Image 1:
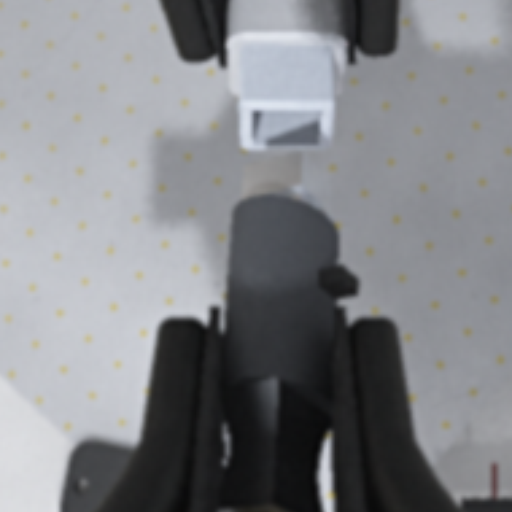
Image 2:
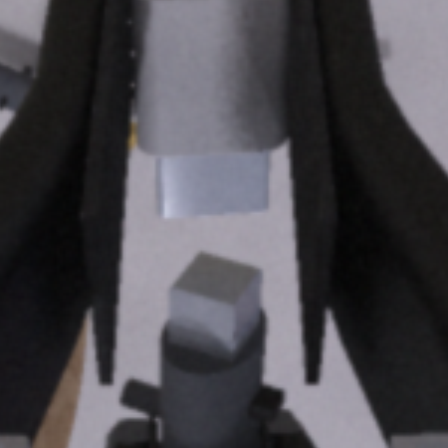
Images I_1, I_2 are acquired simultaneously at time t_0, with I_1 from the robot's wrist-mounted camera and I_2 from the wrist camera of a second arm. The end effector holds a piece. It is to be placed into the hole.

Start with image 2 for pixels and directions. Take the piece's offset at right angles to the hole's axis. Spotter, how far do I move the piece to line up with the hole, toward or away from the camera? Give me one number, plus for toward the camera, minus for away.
-4.3 mm

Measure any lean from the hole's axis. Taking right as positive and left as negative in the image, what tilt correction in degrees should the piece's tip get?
-2°

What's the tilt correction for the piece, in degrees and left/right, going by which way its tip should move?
2° left

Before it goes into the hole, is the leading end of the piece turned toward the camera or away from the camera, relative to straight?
away

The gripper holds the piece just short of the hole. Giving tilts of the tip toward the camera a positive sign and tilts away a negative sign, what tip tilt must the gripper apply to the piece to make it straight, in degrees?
+4°
